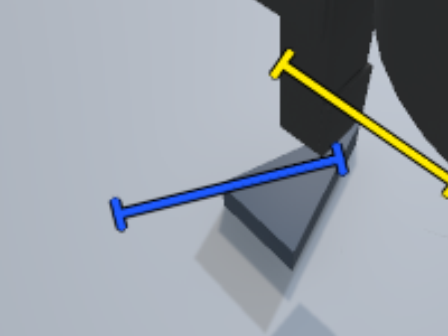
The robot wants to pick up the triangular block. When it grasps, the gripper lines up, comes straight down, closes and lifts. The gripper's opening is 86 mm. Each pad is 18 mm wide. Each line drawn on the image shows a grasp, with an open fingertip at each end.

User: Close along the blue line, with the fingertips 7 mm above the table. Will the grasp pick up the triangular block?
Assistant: No.
